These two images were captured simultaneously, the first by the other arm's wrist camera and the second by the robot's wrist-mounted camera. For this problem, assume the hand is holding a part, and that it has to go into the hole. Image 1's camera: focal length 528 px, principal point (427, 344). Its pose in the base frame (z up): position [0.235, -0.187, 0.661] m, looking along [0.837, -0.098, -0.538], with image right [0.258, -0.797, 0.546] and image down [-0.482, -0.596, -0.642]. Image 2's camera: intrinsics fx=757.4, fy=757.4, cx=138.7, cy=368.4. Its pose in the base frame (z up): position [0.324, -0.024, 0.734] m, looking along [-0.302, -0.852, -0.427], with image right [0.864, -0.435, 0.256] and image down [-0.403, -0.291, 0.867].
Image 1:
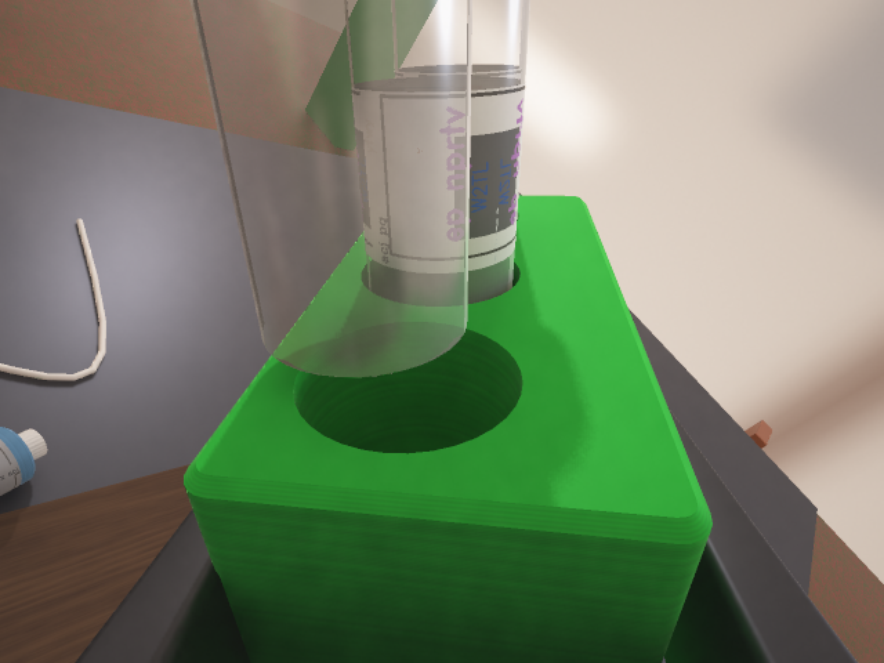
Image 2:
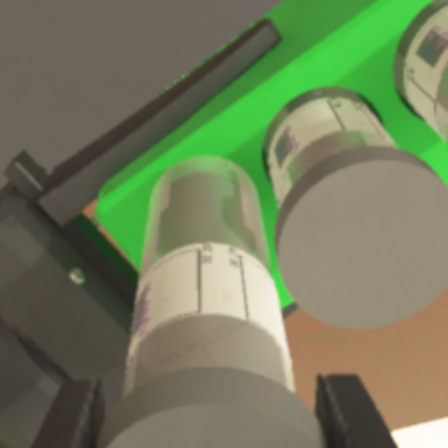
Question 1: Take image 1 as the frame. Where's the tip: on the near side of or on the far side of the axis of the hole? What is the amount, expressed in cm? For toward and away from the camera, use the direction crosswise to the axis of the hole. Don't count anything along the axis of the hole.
far side, 0.56 cm

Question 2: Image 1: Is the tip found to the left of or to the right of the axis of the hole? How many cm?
left, 0.52 cm
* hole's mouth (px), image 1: (408, 375)
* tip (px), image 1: (366, 326)
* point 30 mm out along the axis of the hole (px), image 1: (396, 143)
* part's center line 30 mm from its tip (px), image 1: (344, 89)
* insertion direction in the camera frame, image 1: [0.02, 0.86, 0.51]
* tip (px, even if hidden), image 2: (203, 207)
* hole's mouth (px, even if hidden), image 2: (204, 228)
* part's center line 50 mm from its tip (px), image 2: (206, 297)
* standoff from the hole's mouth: 0.50 cm
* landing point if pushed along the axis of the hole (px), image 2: (203, 200)
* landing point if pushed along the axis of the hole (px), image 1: (369, 356)
